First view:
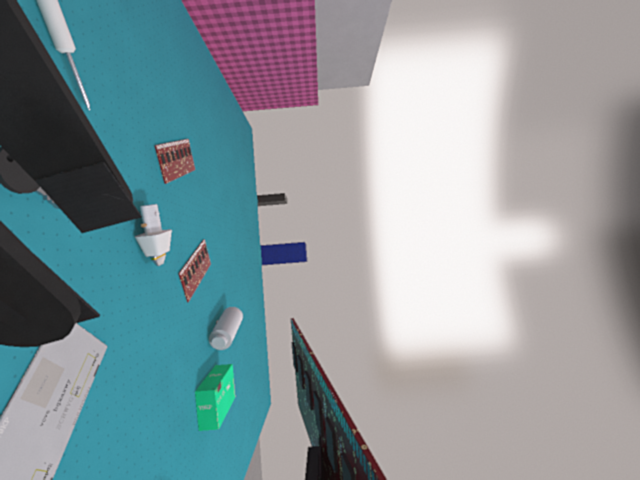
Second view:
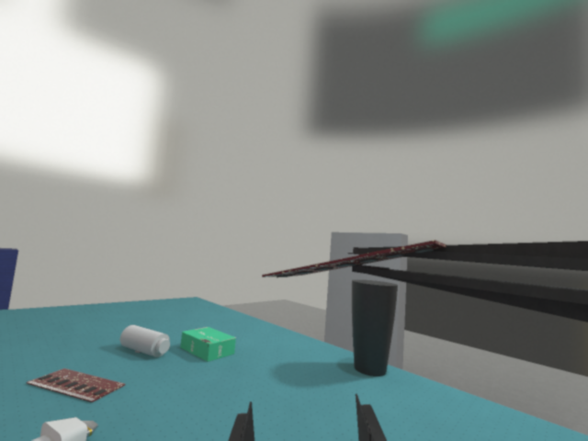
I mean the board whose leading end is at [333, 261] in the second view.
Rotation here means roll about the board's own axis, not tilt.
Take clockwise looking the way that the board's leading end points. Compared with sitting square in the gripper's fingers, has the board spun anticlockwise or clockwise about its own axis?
Clockwise
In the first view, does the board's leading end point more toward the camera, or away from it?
Toward
